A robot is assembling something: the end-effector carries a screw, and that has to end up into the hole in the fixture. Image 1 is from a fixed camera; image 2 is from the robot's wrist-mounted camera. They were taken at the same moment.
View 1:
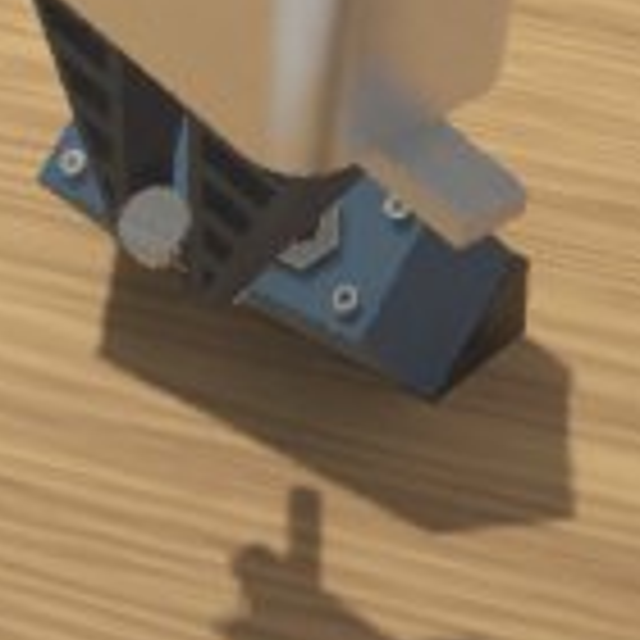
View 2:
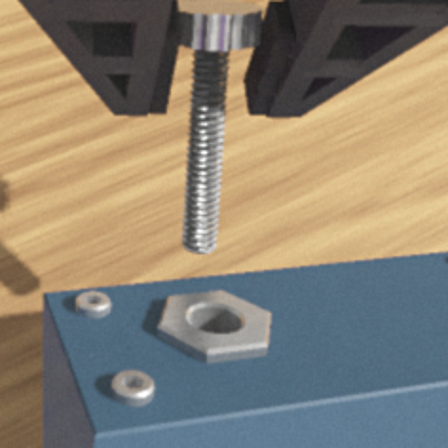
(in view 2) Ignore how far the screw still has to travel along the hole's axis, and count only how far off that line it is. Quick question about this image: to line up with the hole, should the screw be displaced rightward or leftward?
It should be displaced rightward.
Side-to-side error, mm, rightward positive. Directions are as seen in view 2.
-3 mm
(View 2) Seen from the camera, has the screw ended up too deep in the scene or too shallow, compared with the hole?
Too deep
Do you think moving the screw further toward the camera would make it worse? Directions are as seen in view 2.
No
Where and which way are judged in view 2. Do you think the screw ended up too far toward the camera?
No
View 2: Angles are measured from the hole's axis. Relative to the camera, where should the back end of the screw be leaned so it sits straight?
Away from the camera
